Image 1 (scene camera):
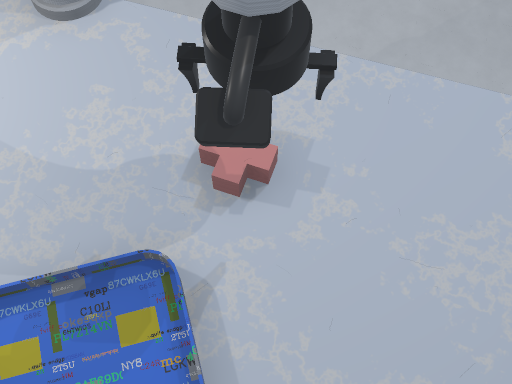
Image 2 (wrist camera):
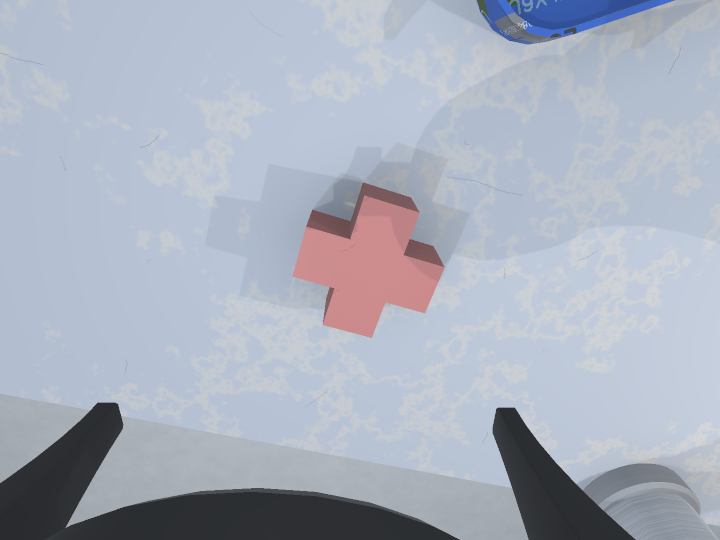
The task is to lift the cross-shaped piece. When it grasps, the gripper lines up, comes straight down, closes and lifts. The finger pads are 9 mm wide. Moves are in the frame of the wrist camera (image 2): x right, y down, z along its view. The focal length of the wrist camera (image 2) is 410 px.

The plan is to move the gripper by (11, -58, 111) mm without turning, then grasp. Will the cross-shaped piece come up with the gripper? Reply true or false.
true

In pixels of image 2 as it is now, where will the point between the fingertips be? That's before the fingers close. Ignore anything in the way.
(355, 235)

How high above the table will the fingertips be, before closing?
25 mm

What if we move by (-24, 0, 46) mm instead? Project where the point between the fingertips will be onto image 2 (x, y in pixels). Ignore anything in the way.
(261, 373)

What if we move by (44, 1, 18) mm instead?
(456, 400)

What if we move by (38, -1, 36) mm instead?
(429, 378)

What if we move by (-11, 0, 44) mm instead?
(295, 375)

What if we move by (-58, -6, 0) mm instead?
(95, 396)

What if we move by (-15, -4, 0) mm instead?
(255, 403)

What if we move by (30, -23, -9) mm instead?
(425, 336)
